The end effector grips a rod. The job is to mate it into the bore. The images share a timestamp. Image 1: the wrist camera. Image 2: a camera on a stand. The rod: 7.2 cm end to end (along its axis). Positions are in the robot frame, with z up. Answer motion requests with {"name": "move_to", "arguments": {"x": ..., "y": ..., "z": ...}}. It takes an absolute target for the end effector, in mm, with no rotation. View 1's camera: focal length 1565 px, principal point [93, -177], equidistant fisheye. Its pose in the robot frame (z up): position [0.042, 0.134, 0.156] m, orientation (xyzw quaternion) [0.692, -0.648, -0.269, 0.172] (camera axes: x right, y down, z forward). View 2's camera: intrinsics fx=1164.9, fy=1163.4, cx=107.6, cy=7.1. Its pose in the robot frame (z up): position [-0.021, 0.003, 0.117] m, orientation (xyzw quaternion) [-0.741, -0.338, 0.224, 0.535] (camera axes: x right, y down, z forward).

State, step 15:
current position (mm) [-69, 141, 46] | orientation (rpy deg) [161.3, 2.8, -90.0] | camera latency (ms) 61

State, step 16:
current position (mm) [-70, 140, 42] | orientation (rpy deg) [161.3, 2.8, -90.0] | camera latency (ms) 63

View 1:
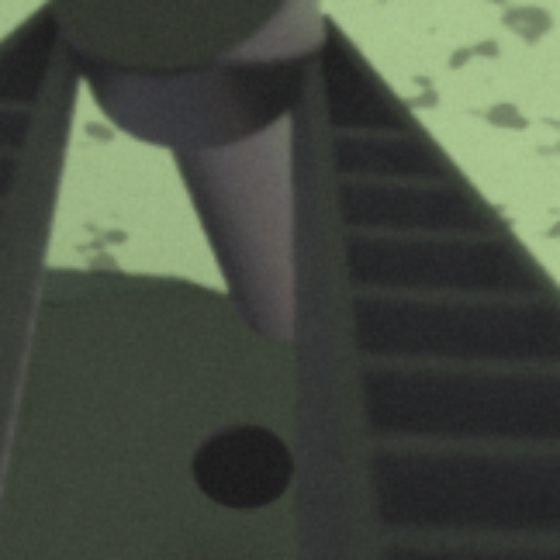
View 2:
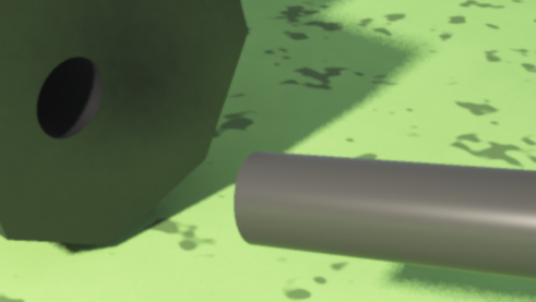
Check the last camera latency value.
63 ms
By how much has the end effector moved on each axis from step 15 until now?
[-1, -1, -4]
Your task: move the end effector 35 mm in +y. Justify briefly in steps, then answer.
Now at [-70, 140, 42]
Move by [0, 35, 0]
x: -70 + 0 = -70
y: 140 + 35 = 175
z: 42 + 0 = 42
=> {"name": "move_to", "arguments": {"x": -70, "y": 175, "z": 42}}
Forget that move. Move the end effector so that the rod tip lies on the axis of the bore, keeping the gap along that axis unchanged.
{"name": "move_to", "arguments": {"x": -70, "y": 142, "z": 42}}
